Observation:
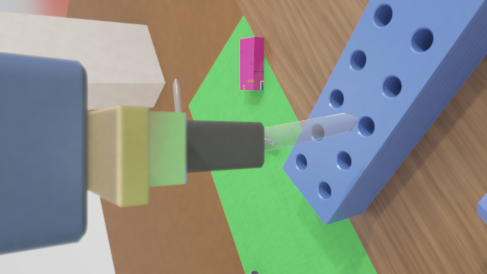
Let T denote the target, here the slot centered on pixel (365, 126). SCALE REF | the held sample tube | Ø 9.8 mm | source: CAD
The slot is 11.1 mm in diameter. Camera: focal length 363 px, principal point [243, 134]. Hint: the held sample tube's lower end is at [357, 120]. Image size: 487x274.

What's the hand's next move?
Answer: Swing the held sample tube's tail end 5° up in the image and 3° towards the camera, pivoting on its tip. Move the held sample tube 4 mm down in the image and 13 mm away from the camera. Then slide it straight in.
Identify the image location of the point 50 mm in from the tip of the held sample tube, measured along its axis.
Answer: [277, 136]
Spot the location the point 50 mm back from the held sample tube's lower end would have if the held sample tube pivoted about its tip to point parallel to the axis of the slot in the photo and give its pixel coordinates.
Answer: [279, 127]
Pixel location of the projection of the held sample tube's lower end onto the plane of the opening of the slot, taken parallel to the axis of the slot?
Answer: [385, 118]
